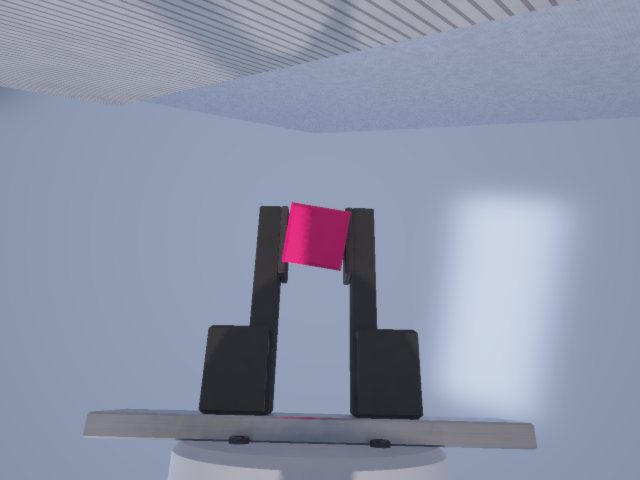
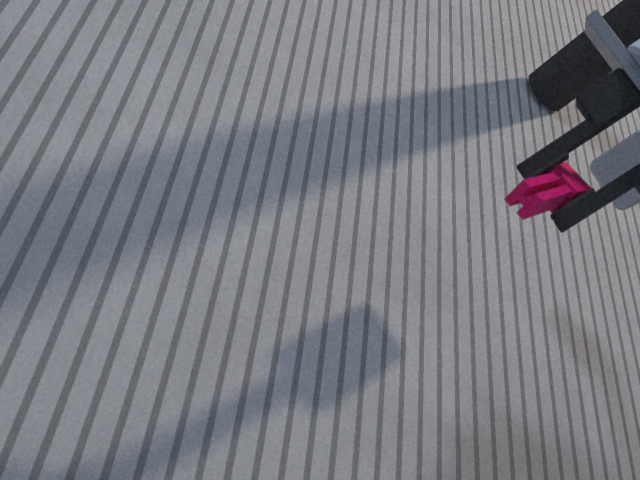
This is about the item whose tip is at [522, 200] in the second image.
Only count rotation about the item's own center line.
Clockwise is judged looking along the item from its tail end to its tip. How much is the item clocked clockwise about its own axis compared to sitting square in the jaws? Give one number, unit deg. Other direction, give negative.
8.1
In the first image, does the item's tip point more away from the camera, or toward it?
Away
